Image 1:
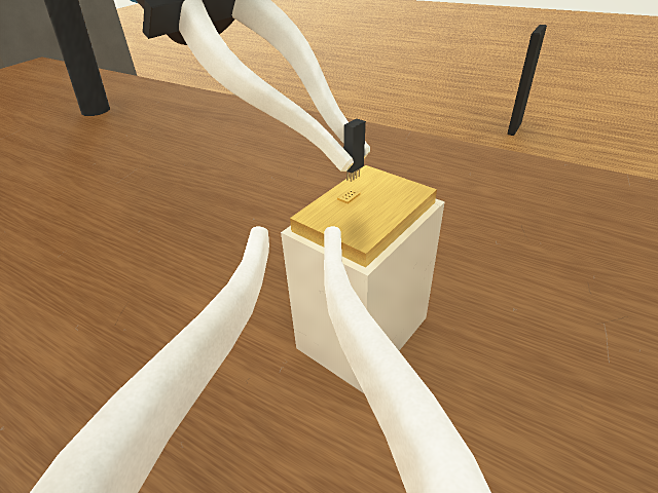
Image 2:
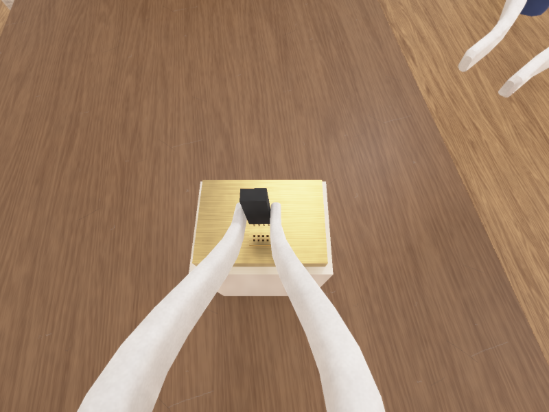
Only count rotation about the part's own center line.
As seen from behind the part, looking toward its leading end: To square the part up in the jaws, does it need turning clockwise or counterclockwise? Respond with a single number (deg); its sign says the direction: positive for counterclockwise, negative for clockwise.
0

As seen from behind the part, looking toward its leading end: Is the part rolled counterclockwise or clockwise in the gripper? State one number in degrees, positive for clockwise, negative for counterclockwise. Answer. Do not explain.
0

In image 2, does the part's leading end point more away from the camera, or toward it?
Away
